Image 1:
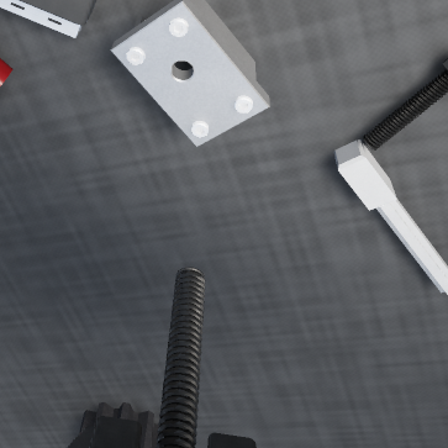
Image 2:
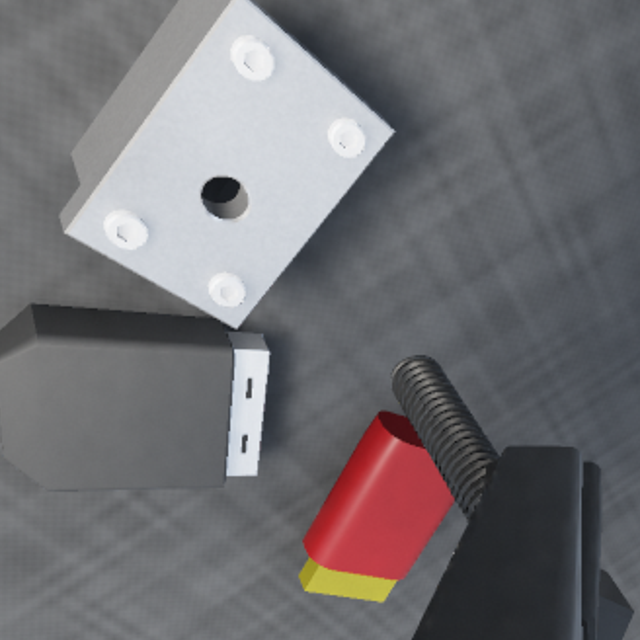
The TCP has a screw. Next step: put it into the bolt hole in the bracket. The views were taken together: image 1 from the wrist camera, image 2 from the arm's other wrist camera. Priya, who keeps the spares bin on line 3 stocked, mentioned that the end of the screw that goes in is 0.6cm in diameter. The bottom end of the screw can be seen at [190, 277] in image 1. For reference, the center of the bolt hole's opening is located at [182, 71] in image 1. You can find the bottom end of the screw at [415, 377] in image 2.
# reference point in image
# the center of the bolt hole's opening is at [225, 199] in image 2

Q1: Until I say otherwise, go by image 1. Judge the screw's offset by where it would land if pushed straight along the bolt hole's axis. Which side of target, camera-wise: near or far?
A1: Far.
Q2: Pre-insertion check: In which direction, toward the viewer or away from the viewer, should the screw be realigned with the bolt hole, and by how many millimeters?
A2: Toward the viewer, 7.8 mm
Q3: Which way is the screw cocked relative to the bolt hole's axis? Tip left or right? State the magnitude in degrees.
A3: 0 deg
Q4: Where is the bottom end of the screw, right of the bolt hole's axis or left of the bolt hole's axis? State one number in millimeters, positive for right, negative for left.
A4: +8.1
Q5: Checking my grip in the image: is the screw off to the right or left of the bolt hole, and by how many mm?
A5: Right, 8.1 mm
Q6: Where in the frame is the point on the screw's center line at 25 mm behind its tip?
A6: [179, 409]
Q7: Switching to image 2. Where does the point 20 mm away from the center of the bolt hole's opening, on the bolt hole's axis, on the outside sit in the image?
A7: [257, 262]
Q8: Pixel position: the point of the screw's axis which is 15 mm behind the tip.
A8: [466, 460]
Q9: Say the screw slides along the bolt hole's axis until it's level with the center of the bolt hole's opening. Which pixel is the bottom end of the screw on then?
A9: [268, 138]
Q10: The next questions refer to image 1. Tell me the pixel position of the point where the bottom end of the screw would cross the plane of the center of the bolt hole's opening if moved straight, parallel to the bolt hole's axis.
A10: [206, 97]
